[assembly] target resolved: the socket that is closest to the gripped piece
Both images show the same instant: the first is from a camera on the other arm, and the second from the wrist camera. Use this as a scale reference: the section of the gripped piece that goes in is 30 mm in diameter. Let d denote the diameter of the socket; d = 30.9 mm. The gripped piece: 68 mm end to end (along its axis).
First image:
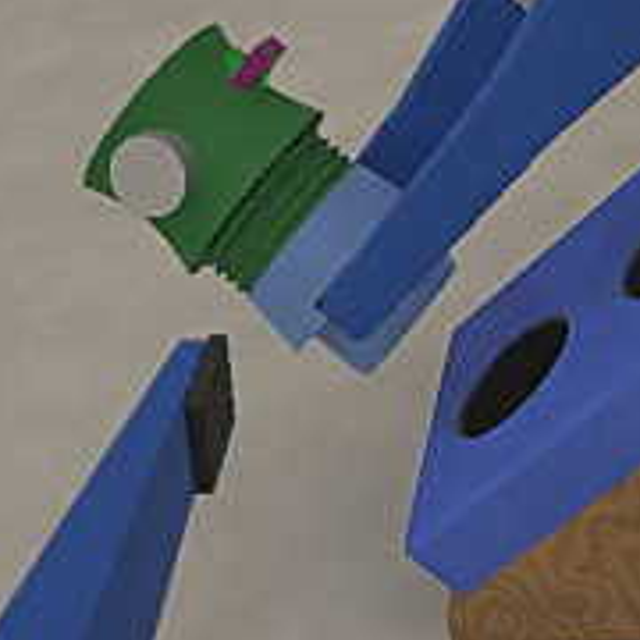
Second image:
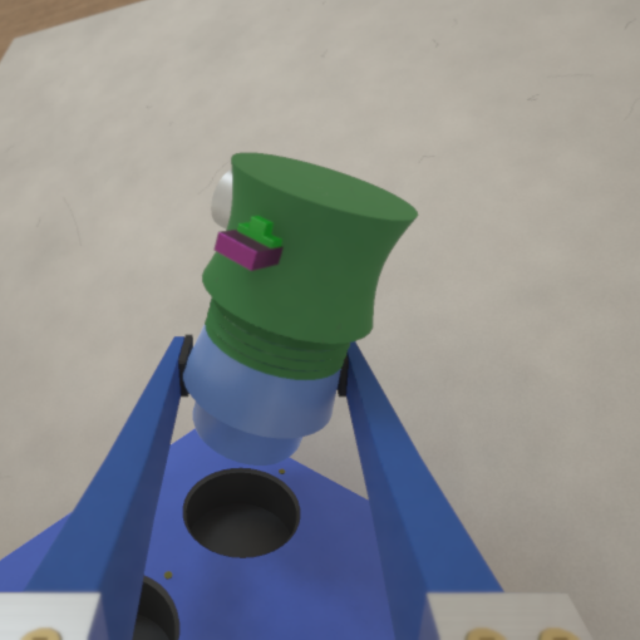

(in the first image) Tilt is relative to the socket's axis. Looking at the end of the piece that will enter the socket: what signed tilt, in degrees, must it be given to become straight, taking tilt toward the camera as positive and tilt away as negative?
-12°

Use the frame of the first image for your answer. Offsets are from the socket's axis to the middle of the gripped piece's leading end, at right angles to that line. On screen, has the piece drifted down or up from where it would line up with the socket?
Down

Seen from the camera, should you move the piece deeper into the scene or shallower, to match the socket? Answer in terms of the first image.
Deeper

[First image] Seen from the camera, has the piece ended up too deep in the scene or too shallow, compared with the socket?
Too shallow
